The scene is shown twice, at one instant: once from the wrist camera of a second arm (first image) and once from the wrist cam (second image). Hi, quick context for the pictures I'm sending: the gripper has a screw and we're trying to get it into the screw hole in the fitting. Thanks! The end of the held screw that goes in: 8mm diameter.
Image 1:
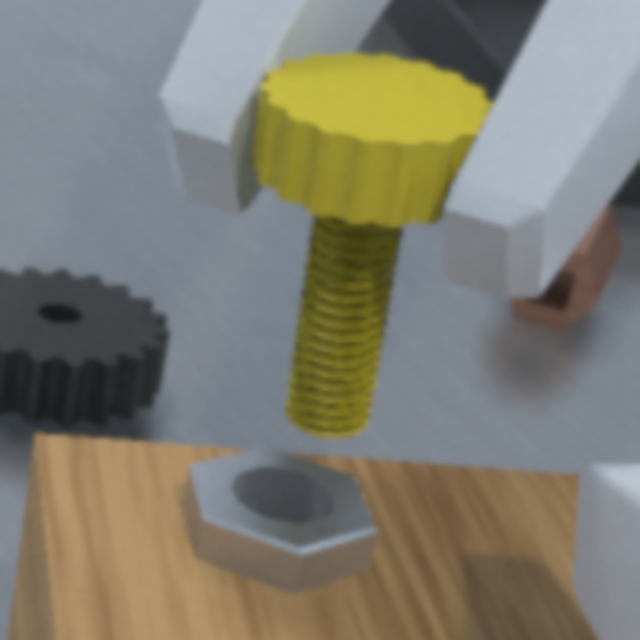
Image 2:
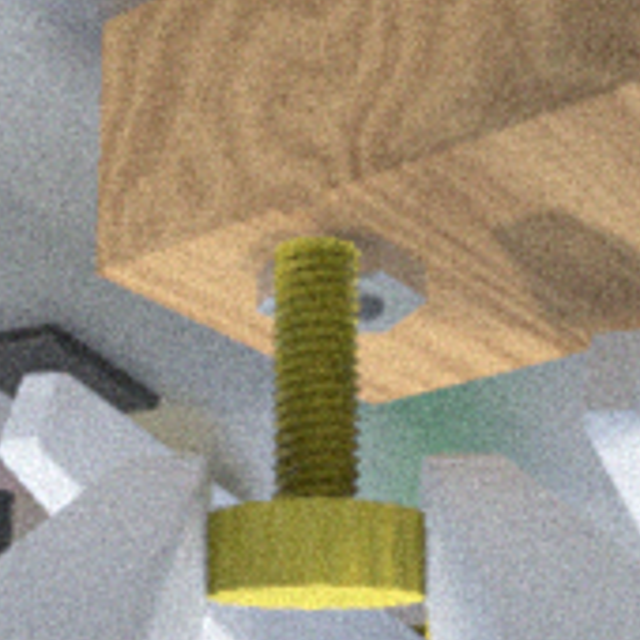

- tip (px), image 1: (326, 416)
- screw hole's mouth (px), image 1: (282, 494)
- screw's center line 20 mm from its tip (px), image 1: (357, 220)
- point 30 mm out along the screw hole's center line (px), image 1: (355, 160)
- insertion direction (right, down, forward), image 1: [-0.14, 0.87, 0.47]
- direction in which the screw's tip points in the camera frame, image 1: [-0.07, 0.84, 0.54]
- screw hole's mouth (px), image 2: (341, 308)
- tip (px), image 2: (316, 250)
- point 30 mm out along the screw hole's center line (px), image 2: (350, 604)
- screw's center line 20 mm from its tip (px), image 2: (316, 467)
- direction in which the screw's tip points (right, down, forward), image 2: [0.00, -0.97, 0.23]
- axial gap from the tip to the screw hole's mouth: 0.5 mm
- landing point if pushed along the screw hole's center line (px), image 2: (316, 245)
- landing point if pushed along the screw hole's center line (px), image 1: (325, 421)
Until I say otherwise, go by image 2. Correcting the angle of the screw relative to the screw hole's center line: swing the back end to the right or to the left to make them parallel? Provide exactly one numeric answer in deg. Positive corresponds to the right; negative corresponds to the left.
1.4
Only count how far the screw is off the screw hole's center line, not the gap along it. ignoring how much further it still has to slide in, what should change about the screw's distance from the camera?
make it farther
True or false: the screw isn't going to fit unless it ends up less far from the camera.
False
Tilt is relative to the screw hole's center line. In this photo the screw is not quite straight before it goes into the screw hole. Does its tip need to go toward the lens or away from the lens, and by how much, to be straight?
Away from the lens, 5.9°
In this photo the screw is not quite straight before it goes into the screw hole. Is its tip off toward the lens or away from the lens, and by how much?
Toward the lens, 5.9°
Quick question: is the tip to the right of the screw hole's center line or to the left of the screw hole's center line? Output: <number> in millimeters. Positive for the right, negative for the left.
-2.2
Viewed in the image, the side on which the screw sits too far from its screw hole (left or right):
Left
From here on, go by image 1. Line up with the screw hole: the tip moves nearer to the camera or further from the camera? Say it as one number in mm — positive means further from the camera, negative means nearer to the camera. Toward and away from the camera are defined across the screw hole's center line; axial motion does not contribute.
-14.8
